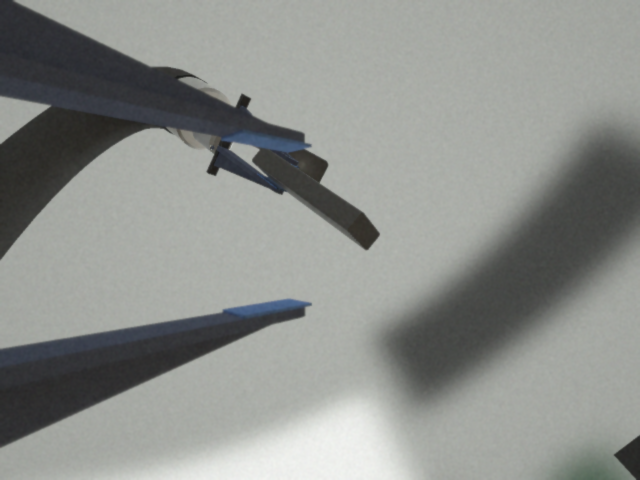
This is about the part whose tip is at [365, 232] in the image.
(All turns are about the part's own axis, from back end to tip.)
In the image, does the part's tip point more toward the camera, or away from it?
toward

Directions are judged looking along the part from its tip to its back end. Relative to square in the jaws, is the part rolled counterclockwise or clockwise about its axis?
clockwise
